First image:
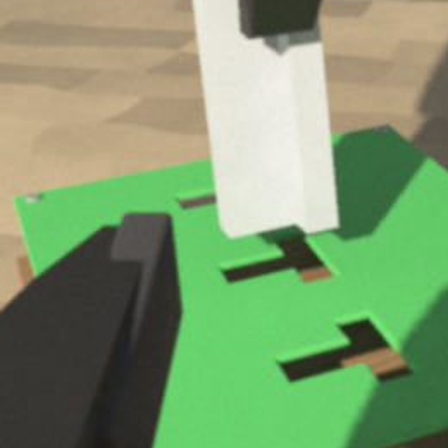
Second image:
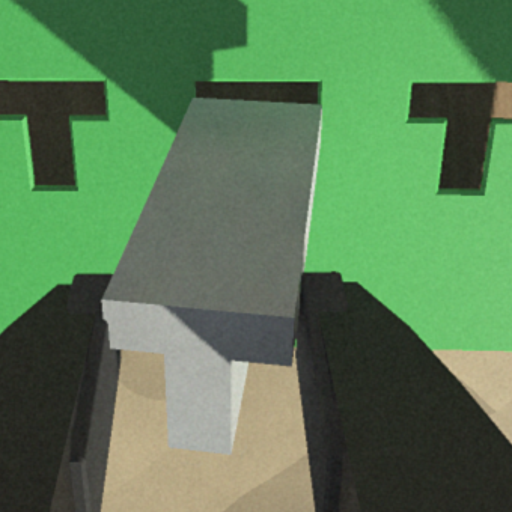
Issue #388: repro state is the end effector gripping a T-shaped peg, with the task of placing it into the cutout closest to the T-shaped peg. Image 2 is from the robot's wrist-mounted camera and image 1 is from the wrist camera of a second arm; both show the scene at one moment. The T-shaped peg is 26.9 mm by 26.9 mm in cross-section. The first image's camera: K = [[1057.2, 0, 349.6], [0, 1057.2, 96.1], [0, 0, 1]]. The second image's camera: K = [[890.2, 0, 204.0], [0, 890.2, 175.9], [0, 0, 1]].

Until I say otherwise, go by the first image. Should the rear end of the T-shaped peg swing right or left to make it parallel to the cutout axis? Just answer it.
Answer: right
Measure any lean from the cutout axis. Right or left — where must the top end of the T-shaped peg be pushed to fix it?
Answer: It must be pushed to the right.
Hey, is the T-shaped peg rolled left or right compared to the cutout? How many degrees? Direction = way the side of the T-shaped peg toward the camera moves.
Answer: 0.0°
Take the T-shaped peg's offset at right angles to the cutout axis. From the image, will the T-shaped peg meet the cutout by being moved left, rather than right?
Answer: Yes
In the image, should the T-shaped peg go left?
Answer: Yes
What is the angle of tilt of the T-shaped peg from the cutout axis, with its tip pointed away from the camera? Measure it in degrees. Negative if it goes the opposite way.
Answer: -6.8
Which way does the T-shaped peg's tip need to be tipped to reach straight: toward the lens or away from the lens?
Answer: Away from the lens, by 6.8°.
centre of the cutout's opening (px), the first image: (272, 262)
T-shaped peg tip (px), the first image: (273, 221)
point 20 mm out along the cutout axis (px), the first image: (268, 196)
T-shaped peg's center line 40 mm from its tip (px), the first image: (257, 77)
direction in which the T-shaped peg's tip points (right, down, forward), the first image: [0.08, 0.97, 0.25]
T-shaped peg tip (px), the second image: (256, 158)
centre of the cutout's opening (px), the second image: (255, 138)
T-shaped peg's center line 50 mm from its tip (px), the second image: (220, 297)
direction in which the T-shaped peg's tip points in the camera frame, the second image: [0.17, -0.47, 0.86]
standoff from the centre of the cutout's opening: 12.2 mm
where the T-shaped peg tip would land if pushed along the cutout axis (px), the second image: (255, 134)
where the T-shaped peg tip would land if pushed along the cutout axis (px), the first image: (276, 261)
